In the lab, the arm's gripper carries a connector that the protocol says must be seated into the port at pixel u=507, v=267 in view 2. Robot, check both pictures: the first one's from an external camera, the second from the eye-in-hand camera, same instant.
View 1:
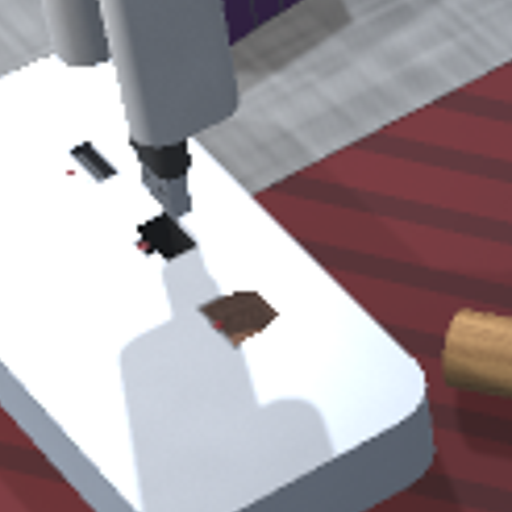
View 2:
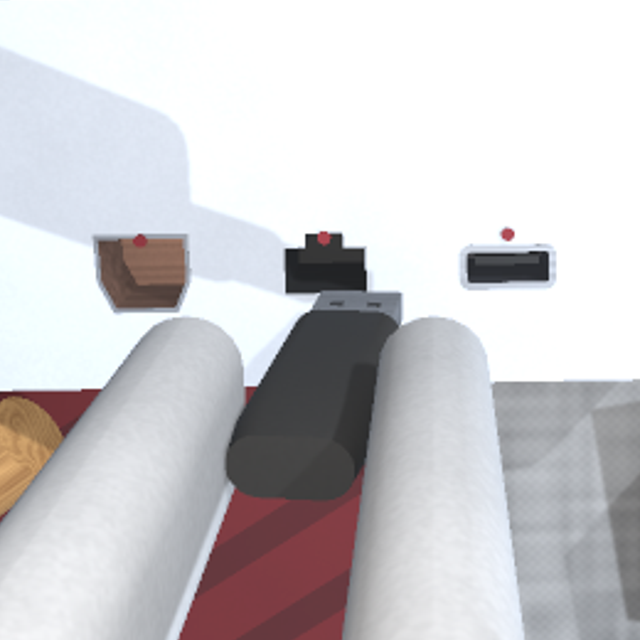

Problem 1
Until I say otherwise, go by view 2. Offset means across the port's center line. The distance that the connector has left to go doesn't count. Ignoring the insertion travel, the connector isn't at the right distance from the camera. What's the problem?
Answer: It's too far from the camera.
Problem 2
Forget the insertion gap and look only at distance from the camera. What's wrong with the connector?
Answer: Too far from the camera.
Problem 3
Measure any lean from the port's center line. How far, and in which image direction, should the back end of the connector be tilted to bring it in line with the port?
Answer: 5° to the right
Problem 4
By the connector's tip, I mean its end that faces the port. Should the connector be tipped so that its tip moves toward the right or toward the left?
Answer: Its tip should move toward the left.
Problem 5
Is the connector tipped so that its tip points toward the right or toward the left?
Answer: Its tip points toward the right.
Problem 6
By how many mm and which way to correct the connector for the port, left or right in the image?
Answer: 21.7 mm right
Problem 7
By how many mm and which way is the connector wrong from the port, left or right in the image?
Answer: 21.7 mm left
